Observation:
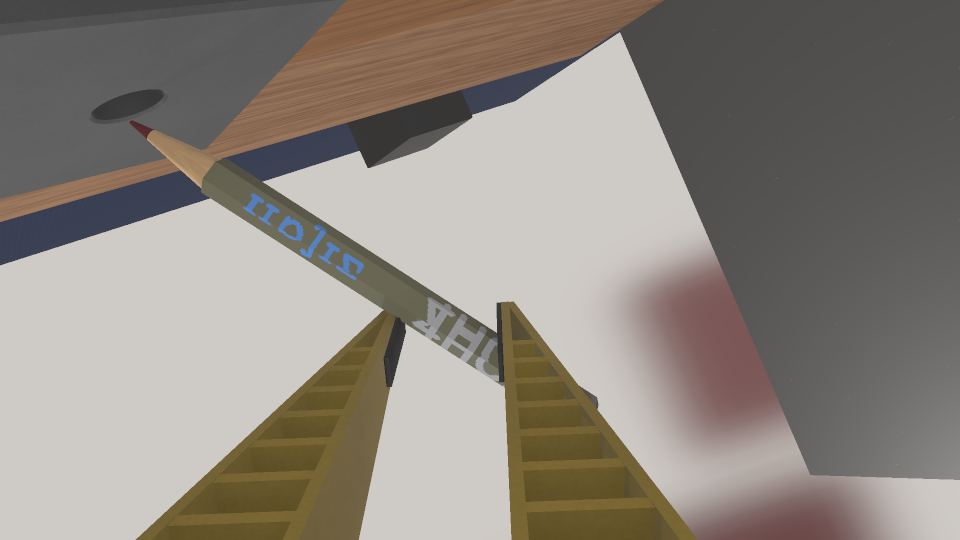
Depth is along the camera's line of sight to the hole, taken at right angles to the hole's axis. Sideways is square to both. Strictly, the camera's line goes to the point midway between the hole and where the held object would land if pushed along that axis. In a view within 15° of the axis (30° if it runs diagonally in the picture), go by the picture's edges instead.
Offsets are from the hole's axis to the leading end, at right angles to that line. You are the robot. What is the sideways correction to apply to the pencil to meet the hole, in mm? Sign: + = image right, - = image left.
+1 mm
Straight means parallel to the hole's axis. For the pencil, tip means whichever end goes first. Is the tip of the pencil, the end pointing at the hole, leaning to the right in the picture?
No
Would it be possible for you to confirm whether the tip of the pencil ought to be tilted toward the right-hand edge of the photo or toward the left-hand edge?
It ought to be tilted toward the right-hand edge.
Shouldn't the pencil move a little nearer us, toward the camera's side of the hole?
No
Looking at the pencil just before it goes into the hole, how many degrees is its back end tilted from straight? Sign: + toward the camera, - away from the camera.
+14°
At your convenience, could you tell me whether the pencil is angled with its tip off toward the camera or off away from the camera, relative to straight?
Away
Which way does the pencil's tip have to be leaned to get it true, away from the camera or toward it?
Toward
